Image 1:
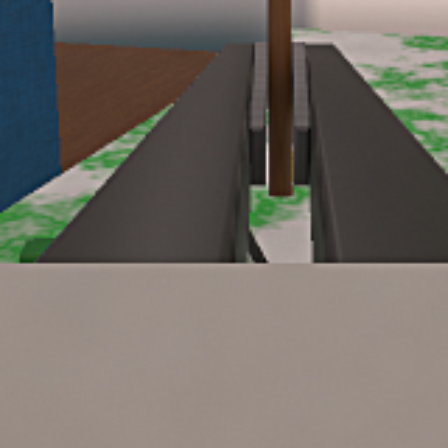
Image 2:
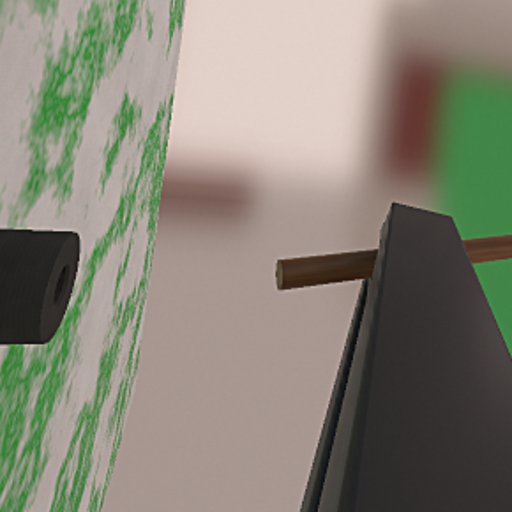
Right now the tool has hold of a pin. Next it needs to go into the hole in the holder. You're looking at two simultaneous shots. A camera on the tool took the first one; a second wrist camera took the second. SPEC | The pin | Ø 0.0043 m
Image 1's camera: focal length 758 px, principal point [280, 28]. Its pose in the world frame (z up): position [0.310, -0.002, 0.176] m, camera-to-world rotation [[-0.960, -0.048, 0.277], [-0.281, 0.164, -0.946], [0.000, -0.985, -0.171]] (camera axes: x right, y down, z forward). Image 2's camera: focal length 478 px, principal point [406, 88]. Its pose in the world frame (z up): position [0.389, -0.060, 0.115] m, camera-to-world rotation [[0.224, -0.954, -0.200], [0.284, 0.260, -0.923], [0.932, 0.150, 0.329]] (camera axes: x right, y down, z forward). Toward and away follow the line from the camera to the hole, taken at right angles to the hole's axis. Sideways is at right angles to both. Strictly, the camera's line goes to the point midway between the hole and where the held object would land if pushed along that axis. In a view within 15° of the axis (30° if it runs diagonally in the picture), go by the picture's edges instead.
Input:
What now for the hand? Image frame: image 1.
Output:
Tilt the pin's tail end 10° to the near side, pivoting on its leading end. Move the pin 3.7 mm right and 0.7 mm to the far side. Then slide it straight in.
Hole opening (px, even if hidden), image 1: [301, 336]
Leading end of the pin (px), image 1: [281, 194]
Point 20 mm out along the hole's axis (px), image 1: [302, 233]
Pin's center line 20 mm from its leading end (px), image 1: [280, 80]
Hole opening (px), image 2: [61, 285]
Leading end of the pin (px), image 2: [279, 275]
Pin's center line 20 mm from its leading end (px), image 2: [400, 260]
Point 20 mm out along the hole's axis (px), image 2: [221, 287]
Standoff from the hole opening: 27.5 mm
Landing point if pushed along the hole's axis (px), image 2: [59, 270]
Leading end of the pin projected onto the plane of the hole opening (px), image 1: [281, 338]
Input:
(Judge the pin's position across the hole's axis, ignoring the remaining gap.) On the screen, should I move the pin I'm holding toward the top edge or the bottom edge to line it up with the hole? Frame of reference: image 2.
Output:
bottom
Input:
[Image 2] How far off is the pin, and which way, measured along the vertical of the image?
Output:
1.8 mm toward the top
